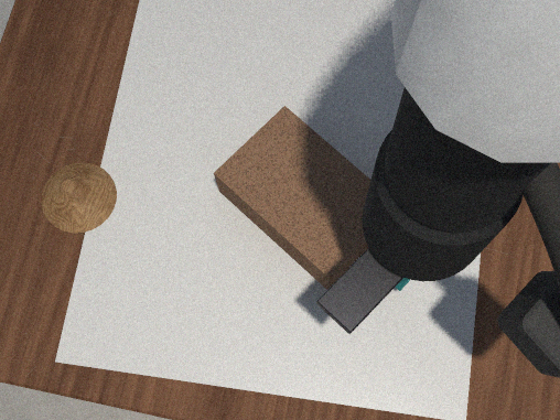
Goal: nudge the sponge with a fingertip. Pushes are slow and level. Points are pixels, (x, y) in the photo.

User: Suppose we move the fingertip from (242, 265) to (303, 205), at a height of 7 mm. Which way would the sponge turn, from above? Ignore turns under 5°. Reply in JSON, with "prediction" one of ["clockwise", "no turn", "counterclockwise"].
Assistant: {"prediction": "no turn"}
